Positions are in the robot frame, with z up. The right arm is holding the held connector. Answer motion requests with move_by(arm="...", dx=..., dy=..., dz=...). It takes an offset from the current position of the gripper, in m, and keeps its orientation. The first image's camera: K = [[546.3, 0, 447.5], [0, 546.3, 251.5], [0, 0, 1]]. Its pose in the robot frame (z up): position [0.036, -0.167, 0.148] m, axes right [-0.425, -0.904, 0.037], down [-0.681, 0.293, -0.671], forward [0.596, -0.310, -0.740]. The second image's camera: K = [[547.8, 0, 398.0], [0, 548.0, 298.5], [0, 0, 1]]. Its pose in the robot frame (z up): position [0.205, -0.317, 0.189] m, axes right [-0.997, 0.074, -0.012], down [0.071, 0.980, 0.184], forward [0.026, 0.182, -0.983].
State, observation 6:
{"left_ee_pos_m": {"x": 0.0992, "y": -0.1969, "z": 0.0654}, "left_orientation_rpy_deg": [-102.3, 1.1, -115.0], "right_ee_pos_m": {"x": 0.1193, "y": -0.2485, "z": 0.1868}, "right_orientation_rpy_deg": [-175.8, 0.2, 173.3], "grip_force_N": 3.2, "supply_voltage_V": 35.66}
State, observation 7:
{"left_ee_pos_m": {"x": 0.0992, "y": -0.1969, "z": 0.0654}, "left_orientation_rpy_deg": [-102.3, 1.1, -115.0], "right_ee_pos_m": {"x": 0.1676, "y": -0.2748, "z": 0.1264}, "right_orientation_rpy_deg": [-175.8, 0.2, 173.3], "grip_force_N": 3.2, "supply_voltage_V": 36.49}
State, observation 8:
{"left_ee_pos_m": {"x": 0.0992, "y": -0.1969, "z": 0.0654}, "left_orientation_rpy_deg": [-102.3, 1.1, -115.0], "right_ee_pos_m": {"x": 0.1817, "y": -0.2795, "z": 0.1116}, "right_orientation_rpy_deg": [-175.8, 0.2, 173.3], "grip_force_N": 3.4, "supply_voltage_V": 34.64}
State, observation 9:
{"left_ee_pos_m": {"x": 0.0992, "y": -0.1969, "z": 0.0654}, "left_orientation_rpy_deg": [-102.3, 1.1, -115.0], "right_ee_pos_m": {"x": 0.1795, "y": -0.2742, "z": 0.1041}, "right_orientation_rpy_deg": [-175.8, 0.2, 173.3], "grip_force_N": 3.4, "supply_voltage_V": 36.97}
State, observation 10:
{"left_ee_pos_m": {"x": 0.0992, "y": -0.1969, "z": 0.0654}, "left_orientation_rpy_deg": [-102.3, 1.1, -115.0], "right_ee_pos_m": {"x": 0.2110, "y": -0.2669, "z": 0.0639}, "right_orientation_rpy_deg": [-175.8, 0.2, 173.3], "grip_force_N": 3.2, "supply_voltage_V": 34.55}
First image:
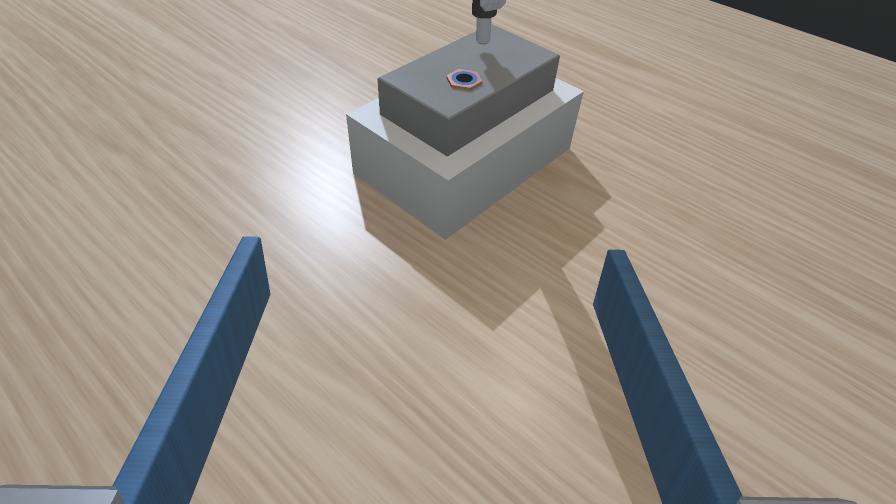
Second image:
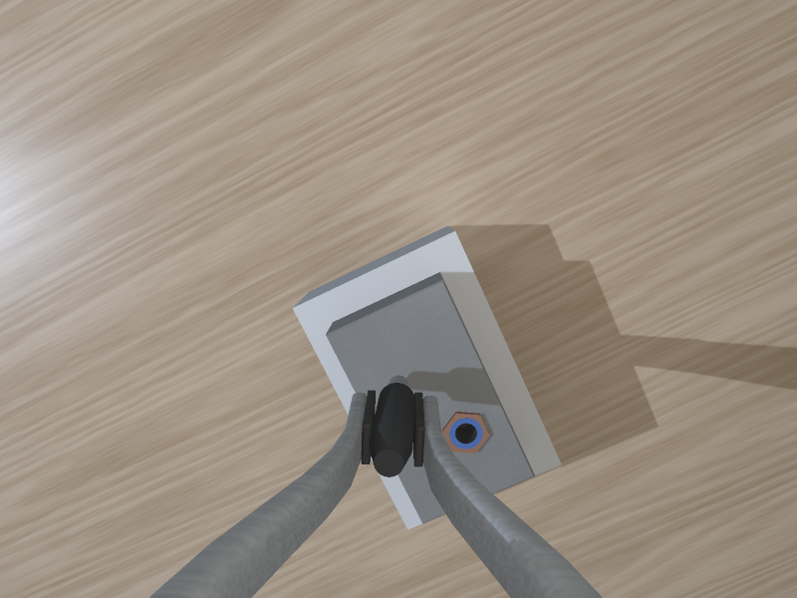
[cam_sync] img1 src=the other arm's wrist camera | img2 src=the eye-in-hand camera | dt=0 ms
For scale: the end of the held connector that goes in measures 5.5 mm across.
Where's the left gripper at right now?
{"x": 0.0992, "y": -0.1969, "z": 0.0654}
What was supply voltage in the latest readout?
34.55 V
